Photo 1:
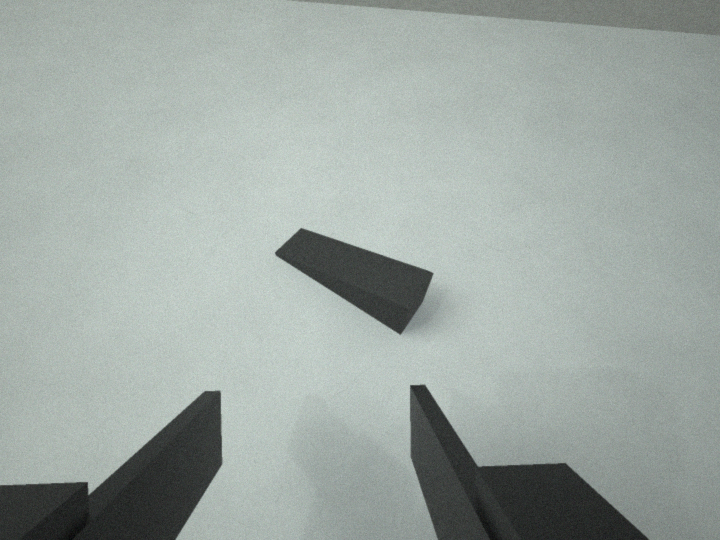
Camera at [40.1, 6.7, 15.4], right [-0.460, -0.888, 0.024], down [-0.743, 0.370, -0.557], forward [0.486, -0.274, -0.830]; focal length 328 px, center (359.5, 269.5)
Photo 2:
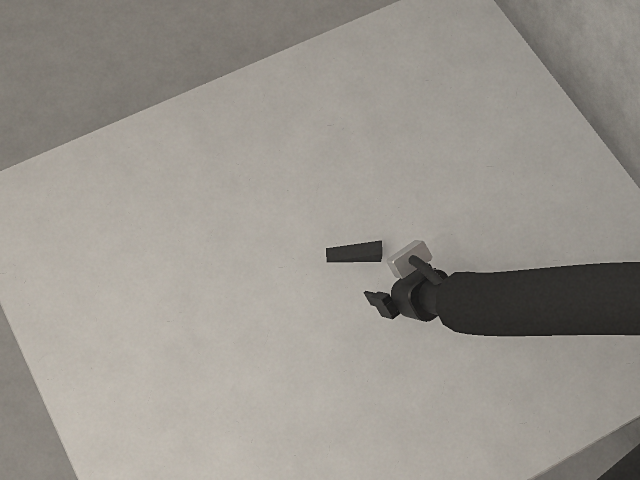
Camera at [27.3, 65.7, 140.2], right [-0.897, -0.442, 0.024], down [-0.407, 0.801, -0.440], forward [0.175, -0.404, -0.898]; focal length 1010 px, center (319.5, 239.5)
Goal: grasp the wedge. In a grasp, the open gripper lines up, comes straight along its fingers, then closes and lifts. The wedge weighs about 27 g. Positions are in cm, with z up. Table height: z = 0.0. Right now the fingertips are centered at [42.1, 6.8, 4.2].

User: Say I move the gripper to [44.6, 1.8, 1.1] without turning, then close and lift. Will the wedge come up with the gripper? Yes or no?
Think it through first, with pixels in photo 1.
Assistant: Open fingertips: [339, 331] and [461, 328]
Their height above the table: 1.1 cm
Way in: clear.
The fingers overlap it by 1.2 cm from their tips.
They meet a corner or a slope.
That's too steep for friction to hold.
Answer: No

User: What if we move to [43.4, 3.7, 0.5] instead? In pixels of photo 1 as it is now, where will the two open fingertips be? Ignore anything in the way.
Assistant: [312, 376] and [441, 372]
